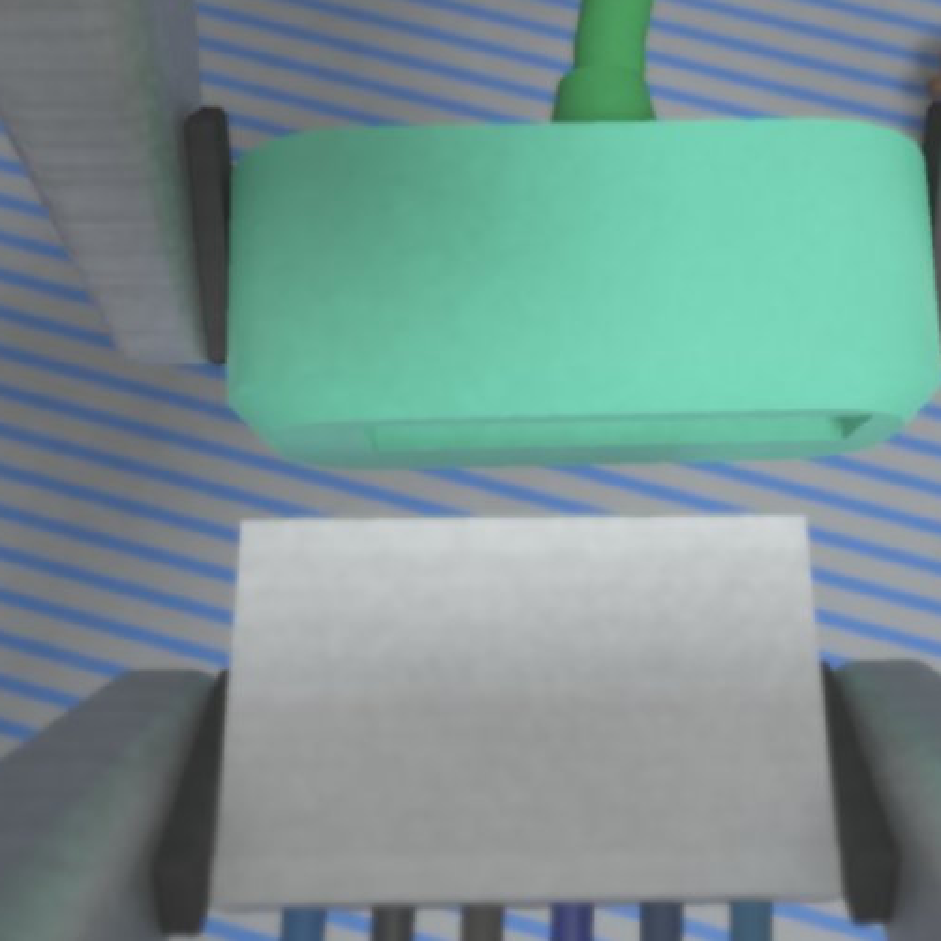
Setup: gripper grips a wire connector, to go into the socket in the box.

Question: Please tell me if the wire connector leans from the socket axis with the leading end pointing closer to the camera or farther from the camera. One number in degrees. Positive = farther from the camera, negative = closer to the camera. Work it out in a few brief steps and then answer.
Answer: If it were straight, the wire connector would be seen about 83° from end-on
It's seen about 71° from end-on
Its tail end leans 83 - 71 = 12° closer to the camera, so its leading end points farther from the camera
Answer: +12
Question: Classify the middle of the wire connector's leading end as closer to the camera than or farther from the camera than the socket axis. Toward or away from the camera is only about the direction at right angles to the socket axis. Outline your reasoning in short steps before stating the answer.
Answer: Leading end at (524, 534), socket at (615, 433)
Gap along the axis ≈ 6.6 mm
Pushed straight in, it lands at (521, 411)
Its miss has a component of 25.6 px closer to the camera
Scale that way ≈ 3.64 px/mm
Offset = 25.6 / 3.64 = 7.0 mm
Answer: Closer
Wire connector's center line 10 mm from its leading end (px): (526, 725)
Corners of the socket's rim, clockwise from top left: (362, 427), (874, 415), (843, 439), (376, 450)
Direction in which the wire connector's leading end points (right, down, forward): [-0.02, -0.92, 0.39]
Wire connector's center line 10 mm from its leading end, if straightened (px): (529, 729)
